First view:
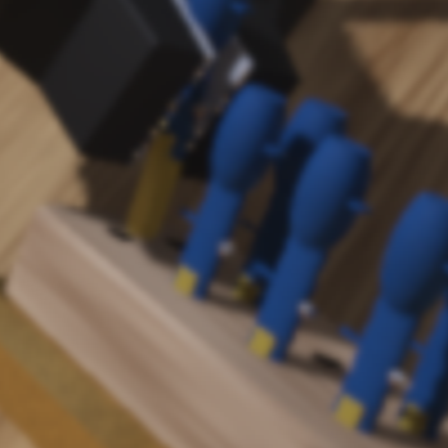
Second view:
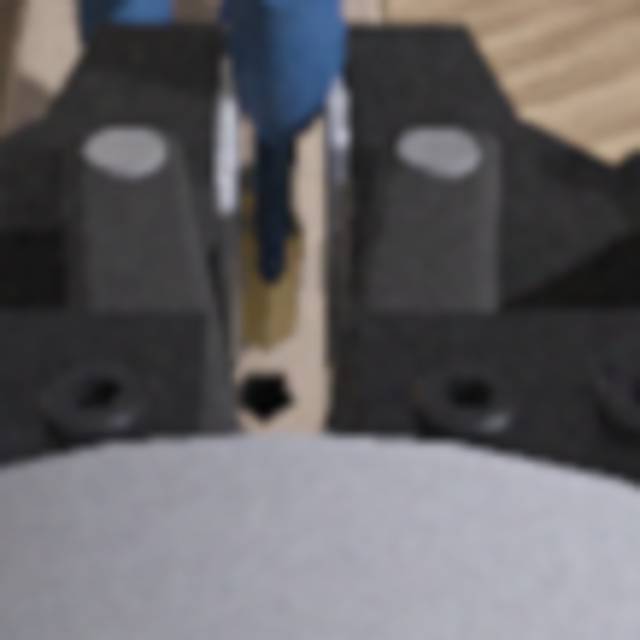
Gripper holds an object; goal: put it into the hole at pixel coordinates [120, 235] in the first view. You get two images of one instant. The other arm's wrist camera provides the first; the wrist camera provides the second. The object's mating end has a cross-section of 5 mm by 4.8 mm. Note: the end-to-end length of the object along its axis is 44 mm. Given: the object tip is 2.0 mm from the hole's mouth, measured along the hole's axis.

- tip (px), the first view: [139, 235]
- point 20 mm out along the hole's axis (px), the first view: [166, 114]
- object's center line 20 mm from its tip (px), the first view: [180, 110]
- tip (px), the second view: [265, 334]
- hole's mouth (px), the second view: [264, 394]
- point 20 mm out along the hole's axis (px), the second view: [264, 250]
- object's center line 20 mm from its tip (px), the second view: [275, 192]
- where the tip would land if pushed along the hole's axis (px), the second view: [265, 347]
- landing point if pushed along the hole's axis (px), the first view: [135, 247]

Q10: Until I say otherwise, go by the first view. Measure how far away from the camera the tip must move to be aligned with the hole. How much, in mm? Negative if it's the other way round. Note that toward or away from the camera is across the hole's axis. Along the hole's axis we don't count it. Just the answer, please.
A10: +3.5

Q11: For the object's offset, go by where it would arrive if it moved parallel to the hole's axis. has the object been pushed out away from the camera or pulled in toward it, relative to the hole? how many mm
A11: pulled in toward the camera, 3.5 mm

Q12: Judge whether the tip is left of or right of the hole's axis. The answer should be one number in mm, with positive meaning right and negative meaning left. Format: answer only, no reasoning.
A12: +2.7

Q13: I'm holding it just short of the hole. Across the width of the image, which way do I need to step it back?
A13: To the left.

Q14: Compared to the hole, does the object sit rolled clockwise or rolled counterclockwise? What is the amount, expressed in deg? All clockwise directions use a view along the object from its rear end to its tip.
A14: 0°

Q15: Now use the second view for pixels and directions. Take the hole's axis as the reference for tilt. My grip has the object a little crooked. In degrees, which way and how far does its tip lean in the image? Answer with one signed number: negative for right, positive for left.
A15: 2°

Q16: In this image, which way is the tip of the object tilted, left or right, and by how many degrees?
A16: Left, 2 degrees
